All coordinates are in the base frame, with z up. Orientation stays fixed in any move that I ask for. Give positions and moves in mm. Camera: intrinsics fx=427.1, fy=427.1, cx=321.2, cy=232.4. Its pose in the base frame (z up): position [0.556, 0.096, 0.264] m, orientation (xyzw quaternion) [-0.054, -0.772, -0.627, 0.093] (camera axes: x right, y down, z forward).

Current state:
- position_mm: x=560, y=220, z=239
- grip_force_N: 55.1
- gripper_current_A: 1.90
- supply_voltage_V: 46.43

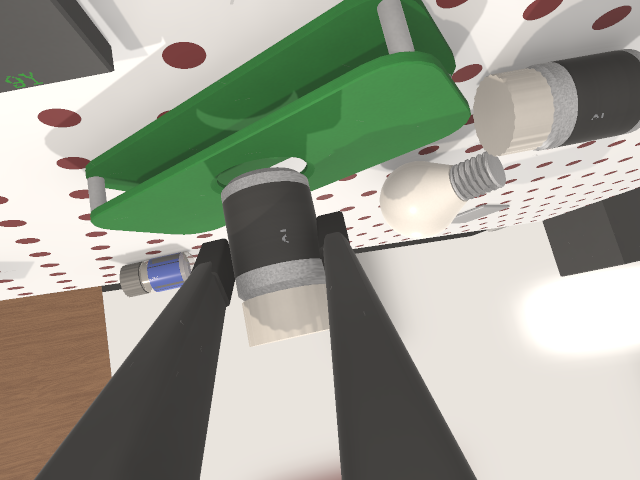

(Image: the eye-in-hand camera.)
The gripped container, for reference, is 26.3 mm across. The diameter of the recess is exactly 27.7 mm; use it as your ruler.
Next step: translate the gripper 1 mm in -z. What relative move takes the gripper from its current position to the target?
x=0, y=0, z=-1

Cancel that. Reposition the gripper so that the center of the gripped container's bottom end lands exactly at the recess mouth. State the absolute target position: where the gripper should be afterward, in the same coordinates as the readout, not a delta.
x=560, y=220, z=238
